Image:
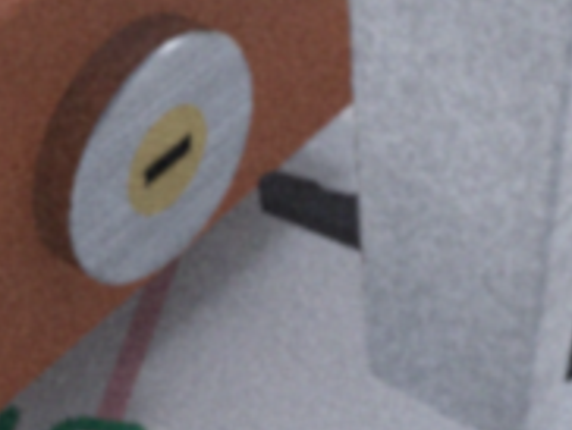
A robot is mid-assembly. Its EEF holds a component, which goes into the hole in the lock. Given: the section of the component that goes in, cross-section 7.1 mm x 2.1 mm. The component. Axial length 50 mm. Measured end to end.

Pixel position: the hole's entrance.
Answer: (167,160)

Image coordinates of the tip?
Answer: (266,182)

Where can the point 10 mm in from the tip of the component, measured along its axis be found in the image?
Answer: (330,207)

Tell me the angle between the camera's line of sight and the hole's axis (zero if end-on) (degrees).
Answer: 59°

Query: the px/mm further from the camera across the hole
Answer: 4.8

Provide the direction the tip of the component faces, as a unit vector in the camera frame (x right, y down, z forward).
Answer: [-0.70, -0.22, 0.67]

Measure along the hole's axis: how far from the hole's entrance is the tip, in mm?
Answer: 11.7 mm

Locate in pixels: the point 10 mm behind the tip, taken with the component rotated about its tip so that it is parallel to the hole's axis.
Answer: (342,220)

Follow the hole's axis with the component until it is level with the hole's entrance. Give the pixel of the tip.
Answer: (180,139)

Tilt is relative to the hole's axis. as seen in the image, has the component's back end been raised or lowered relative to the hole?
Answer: it's been raised.

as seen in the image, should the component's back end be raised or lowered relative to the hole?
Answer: it should be lowered.

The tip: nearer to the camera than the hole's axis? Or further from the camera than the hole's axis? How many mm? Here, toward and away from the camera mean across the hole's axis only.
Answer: further, 0.5 mm

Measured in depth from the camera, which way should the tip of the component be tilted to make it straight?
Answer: Toward the camera

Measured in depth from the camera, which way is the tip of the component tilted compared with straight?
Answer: Away from the camera

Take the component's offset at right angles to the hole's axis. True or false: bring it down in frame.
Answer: True
